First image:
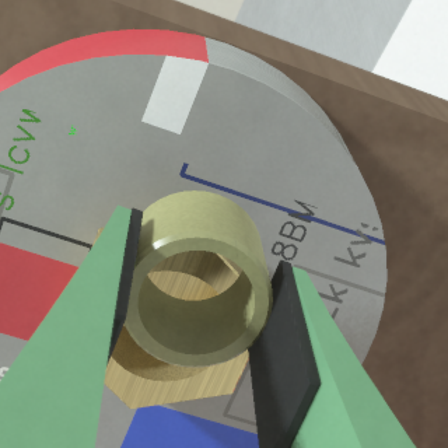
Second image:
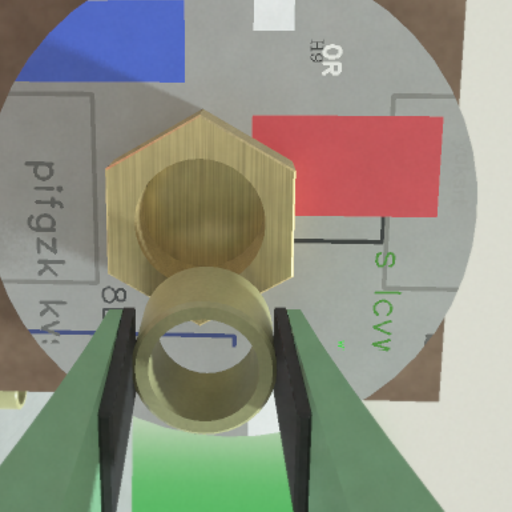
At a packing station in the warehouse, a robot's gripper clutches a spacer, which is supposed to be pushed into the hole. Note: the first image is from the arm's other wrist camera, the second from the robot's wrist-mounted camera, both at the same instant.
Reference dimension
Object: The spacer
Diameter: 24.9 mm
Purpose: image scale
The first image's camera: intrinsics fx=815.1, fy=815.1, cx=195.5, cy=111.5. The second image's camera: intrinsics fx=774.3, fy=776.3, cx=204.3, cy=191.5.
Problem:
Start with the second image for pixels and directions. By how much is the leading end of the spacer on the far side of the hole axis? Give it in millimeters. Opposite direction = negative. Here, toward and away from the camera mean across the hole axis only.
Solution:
19
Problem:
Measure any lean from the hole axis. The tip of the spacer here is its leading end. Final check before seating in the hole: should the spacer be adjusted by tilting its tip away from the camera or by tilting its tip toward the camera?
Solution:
It should be adjusted by tilting its tip 3° away from the camera.
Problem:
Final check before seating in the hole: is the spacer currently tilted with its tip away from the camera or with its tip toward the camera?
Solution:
It is tilted with its tip 3° toward the camera.
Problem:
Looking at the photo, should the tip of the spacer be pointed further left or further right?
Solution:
It should be pointed further right.
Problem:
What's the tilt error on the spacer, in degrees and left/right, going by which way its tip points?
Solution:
2° left
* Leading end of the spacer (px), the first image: (193, 254)
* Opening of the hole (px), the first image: (166, 327)
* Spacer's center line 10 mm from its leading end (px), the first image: (195, 280)
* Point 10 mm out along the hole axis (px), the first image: (165, 359)
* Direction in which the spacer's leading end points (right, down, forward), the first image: [-0.03, -0.29, 0.96]
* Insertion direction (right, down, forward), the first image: [-0.03, -0.34, 0.94]
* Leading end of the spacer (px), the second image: (206, 327)
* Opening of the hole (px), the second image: (199, 223)
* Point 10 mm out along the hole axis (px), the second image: (196, 237)
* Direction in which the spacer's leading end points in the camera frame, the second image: [0.03, -0.25, 0.97]
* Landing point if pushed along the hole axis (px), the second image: (207, 319)
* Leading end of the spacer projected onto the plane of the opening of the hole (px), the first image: (193, 242)
